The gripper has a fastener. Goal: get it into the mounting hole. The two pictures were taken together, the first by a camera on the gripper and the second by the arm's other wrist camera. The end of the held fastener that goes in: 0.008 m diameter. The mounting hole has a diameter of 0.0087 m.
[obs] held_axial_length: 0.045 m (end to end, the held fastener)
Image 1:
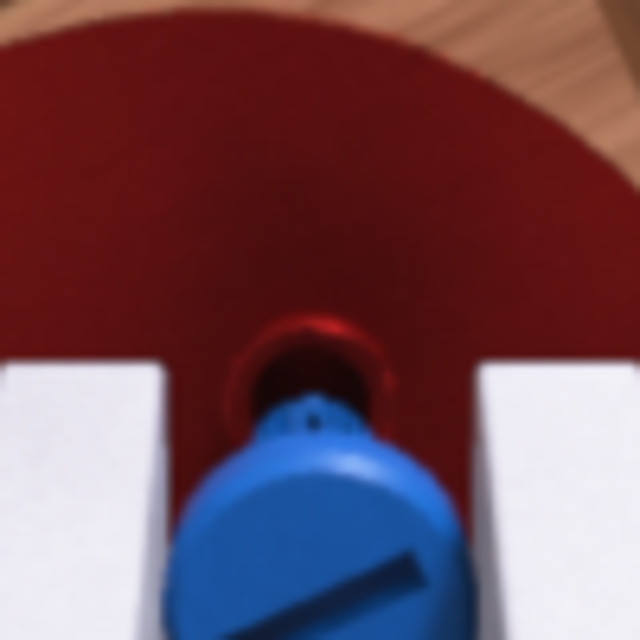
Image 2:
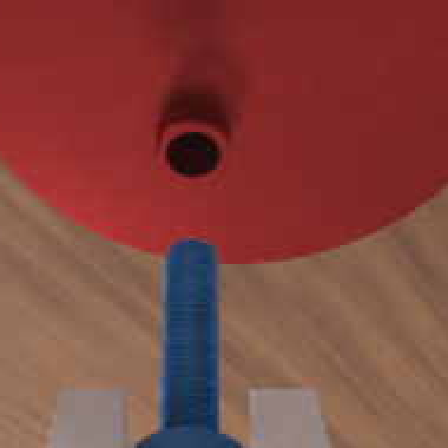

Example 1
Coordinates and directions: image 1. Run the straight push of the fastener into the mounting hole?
Yes. It's lined up and straight, so slide it straight in.
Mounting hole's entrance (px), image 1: (310, 407)
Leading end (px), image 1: (313, 461)
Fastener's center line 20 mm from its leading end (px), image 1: (316, 518)
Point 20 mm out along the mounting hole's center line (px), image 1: (309, 452)
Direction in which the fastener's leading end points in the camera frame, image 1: [-0.01, -0.20, 0.98]
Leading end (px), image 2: (191, 257)
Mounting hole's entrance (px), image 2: (193, 155)
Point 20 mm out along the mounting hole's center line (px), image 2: (193, 239)
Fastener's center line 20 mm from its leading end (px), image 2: (190, 358)
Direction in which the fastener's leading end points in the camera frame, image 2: [0.01, -0.79, 0.61]
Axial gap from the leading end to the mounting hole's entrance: 24.0 mm
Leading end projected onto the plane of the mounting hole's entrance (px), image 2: (191, 155)
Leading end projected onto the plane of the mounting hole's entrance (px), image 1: (313, 406)
